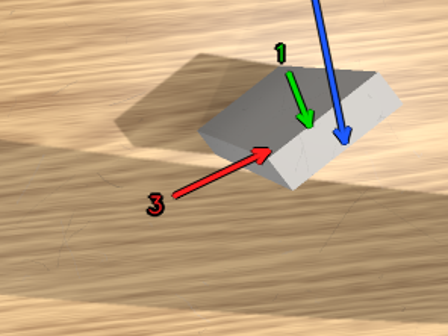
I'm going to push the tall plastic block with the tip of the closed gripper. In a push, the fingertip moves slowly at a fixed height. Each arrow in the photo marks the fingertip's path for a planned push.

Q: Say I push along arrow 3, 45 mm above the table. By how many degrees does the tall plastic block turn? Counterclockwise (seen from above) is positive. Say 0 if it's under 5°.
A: 20
